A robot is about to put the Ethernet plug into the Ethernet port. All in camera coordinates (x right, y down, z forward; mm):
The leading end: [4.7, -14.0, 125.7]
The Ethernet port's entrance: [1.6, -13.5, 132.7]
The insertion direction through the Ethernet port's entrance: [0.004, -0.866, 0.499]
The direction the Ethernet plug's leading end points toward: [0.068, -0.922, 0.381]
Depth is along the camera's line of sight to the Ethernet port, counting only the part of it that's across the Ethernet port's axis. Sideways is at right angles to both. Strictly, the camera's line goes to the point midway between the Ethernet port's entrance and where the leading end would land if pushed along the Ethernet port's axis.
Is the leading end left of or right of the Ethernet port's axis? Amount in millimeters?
Right, 3.3 mm
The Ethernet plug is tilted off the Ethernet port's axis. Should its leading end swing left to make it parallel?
Yes
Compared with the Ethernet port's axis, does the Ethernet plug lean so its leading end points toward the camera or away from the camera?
Toward
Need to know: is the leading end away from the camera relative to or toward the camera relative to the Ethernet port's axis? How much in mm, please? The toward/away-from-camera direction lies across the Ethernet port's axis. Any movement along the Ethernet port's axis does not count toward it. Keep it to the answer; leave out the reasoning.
Toward, 6.2 mm
